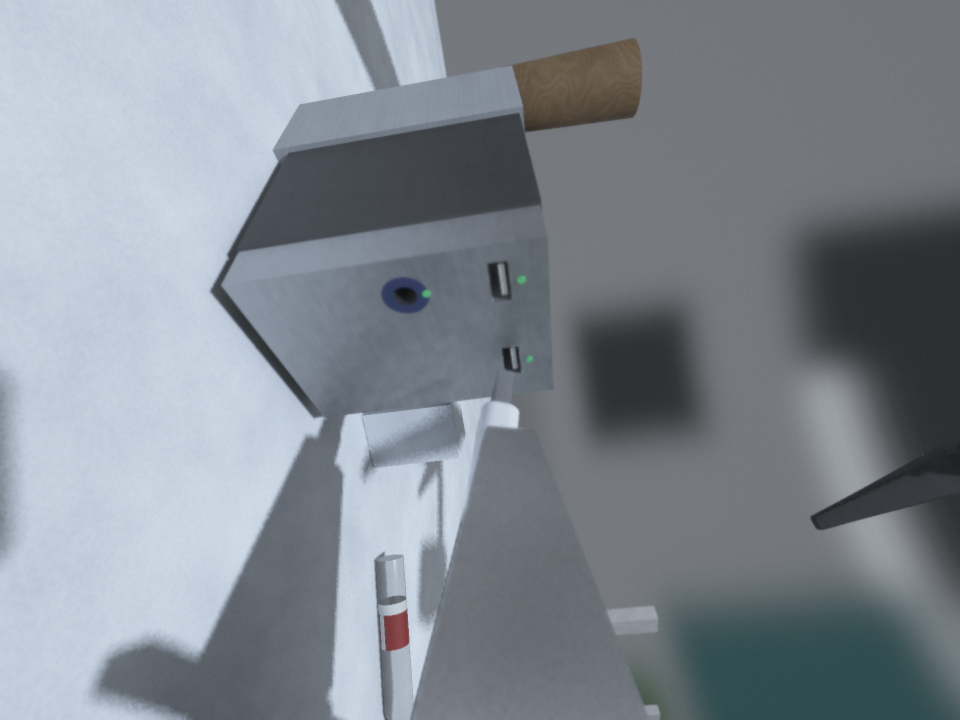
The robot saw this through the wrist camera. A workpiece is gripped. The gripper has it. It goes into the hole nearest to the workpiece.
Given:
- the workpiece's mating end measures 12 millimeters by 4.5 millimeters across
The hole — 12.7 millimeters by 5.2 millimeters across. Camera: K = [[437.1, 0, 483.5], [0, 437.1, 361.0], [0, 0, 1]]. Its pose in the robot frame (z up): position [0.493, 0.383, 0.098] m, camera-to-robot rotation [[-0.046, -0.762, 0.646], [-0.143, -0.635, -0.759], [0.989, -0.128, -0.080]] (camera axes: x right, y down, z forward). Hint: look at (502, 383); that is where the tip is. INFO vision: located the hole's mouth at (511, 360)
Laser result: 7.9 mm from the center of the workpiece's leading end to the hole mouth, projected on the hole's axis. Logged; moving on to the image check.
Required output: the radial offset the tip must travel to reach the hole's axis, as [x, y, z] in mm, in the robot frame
[0.0, 0.2, 3.4]
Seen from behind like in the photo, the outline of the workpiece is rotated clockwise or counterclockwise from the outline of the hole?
clockwise
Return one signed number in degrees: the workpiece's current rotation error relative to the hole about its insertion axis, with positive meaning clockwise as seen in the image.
17
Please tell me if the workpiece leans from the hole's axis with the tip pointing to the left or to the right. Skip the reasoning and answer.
Right
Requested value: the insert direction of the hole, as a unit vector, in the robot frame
[1.00, 0.00, 0.00]
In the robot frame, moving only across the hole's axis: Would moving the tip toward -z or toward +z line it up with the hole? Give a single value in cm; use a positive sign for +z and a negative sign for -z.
0.34
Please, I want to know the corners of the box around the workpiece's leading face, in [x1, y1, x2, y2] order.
[491, 368, 514, 397]
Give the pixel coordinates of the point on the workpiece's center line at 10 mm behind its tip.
(498, 411)
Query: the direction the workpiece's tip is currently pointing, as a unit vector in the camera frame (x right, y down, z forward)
[0.13, -0.73, 0.67]
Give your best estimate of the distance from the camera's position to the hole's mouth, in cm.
13.2 cm
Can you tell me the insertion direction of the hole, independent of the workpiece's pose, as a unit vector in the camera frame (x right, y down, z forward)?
[-0.05, -0.76, 0.65]
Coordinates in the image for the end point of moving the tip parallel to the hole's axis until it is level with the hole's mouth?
(500, 362)
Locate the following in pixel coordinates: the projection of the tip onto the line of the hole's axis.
(513, 381)
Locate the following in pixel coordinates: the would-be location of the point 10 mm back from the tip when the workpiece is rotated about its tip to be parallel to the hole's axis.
(505, 412)
